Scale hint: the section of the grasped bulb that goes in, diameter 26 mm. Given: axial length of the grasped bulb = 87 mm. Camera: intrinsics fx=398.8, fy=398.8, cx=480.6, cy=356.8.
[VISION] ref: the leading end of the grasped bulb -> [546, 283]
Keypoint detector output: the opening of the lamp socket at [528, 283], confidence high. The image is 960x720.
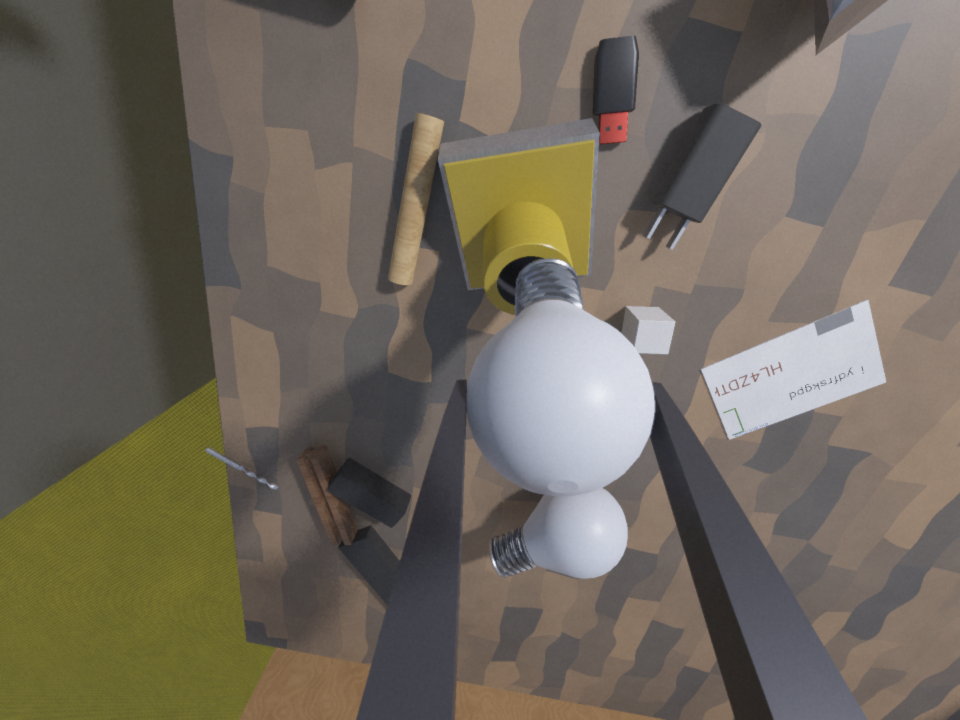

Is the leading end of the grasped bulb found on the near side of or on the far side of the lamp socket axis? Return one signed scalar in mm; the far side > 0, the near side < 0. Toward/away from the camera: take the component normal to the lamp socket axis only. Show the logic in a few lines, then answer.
Leading end at [546, 283], lamp socket at [528, 283]
Gap along the axis ≈ 7.3 mm
Pushed straight in, it lands at [544, 272]
Its miss has a component of 7.9 px to the near side
Scale that way ≈ 1.89 px/mm
Offset = 7.9 / 1.89 = 4.2 mm
Answer: -4.2

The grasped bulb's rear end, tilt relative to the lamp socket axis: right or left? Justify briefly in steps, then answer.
Leading end at [546, 283]
50 mm back along its center line: [554, 378]
If it were straight, that would be at [562, 378]
The difference has a component of 7.8 px left
At about 3.13 px/mm, that's 7.8 / 3.13 = 2.5 mm
Its rear end leans asin(2.5 / 50) = 3° that way, so its leading end points right
Answer: left

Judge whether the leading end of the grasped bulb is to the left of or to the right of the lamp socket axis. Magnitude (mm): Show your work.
Leading end at [546, 283], lamp socket at [528, 283]
Gap along the axis ≈ 7.3 mm
Pushed straight in, it lands at [544, 272]
Its miss has a component of 17.6 px right
Scale that way ≈ 2.38 px/mm
Offset = 17.6 / 2.38 = 7.4 mm
Answer: 7.4 mm right

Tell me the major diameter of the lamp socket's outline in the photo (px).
64

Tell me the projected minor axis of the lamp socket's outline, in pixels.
51

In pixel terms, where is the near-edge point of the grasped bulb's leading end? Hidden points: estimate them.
[543, 259]

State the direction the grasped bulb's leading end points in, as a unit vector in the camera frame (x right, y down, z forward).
[0.06, -0.74, 0.67]
